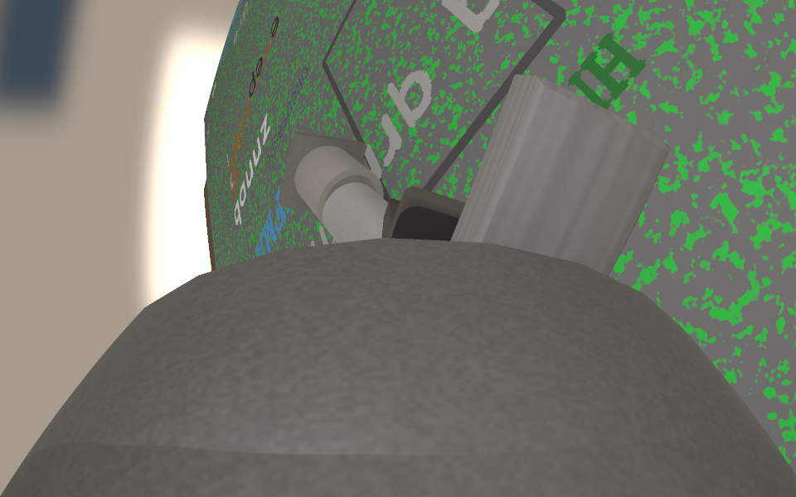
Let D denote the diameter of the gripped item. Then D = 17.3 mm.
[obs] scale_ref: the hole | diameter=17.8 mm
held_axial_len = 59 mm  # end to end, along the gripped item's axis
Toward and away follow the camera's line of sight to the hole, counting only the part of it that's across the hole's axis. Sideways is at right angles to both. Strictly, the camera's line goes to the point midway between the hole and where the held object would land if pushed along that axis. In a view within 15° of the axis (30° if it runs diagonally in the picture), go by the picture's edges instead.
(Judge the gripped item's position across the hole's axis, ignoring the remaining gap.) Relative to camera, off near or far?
Near

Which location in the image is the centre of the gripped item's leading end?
(350, 210)

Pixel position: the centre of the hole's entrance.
(351, 202)

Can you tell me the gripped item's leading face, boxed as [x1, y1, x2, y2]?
[322, 182, 377, 236]

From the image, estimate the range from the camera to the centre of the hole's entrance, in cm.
12.2 cm

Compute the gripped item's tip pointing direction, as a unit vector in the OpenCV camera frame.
[-0.51, -0.51, 0.69]

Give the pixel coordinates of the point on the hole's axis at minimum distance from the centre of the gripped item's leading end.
(361, 212)

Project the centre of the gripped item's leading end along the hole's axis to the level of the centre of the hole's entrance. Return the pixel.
(340, 200)
